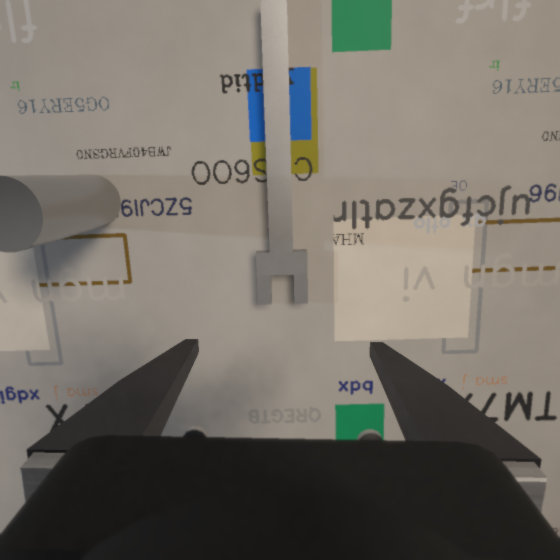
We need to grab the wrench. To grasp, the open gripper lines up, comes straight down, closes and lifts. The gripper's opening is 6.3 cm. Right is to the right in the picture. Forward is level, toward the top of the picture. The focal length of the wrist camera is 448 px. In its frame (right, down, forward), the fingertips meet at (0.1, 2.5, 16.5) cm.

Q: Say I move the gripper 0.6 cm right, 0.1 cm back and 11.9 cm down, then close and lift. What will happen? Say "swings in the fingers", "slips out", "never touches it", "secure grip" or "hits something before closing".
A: never touches it

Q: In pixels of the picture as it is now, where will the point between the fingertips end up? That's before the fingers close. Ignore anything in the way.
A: (295, 277)

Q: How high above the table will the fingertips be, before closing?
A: 1.4 cm

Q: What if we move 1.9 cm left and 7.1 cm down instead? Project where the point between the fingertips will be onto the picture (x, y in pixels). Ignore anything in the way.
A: (249, 295)

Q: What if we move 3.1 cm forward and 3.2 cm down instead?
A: (284, 247)
